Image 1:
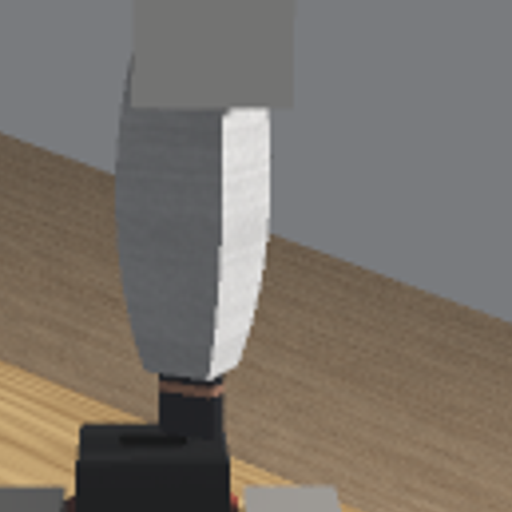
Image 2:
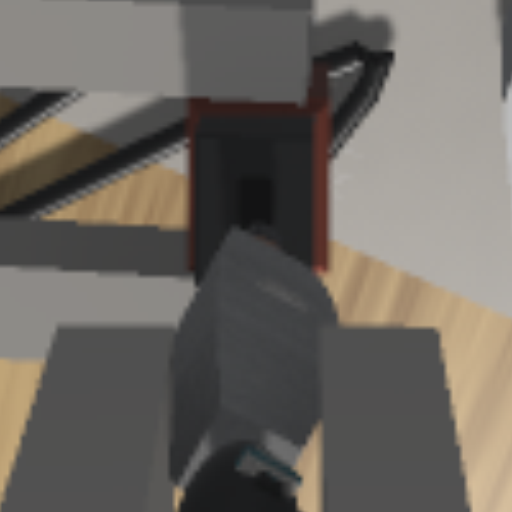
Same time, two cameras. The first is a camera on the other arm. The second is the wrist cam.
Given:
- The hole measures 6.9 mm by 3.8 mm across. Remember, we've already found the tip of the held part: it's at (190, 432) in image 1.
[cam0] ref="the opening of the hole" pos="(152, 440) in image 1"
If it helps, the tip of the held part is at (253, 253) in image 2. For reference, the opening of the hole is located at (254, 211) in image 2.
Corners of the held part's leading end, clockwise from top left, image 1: (156, 432), (170, 423), (225, 432), (212, 441)
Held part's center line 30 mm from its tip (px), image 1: (195, 131)
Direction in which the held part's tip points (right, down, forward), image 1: [-0.01, 1.00, -0.06]
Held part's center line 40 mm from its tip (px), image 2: (241, 444)
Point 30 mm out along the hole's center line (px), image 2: (238, 330)
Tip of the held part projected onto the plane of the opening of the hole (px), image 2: (254, 251)
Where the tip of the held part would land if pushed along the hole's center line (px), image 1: (190, 439)

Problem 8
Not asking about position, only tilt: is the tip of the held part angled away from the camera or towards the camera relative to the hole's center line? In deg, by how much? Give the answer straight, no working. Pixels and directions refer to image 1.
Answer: Towards, 1°

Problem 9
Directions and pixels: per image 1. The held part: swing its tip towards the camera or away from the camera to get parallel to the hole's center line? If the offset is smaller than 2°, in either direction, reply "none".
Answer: none

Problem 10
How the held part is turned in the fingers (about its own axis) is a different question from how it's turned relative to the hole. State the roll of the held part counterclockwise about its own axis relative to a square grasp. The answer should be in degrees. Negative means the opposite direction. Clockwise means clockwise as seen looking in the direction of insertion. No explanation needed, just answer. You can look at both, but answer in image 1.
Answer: -28

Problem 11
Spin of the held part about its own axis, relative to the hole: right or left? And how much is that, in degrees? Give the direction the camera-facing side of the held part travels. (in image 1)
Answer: Left, 28°

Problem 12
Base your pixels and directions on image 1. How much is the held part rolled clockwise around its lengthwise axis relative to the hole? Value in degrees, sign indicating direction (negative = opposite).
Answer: 28

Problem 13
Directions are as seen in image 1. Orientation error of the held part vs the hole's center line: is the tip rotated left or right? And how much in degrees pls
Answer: Left, 1°
